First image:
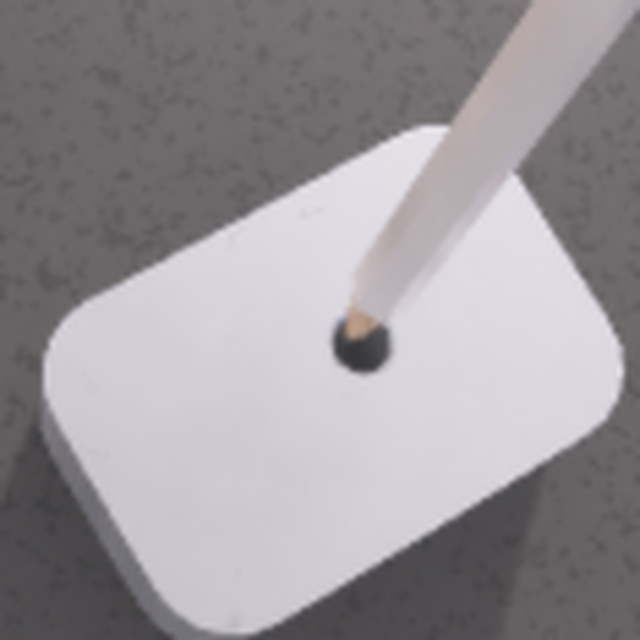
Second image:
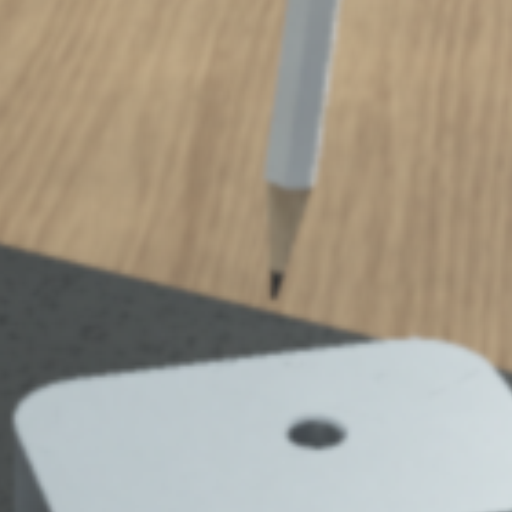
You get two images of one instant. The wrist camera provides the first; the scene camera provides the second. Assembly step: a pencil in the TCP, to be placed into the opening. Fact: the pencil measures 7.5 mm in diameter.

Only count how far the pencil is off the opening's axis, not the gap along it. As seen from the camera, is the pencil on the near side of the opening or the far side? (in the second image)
near
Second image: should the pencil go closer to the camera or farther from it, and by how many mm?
farther from the camera, 2.8 mm
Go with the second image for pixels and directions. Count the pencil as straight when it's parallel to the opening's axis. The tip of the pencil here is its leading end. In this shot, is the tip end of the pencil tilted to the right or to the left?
It's tilted to the left.
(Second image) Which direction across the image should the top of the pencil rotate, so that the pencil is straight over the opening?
Left
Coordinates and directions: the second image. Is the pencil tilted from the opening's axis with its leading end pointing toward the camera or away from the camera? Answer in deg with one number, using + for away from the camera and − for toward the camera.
-6
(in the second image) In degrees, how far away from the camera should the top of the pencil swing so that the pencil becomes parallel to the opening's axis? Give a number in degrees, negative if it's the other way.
-6
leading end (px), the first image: x=346, y=340
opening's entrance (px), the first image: x=362, y=343
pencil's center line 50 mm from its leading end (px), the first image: x=455, y=186
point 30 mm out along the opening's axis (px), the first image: x=403, y=295
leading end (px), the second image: x=273, y=299
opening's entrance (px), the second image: x=315, y=431
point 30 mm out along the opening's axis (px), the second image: x=323, y=241
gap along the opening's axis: 22.3 mm
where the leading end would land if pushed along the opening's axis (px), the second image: x=268, y=440
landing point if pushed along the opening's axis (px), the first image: x=320, y=372
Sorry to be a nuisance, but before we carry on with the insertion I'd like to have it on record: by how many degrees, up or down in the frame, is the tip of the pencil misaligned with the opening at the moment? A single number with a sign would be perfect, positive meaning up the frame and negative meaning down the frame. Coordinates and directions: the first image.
-7°
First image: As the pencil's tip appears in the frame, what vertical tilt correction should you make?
Tip tilted up
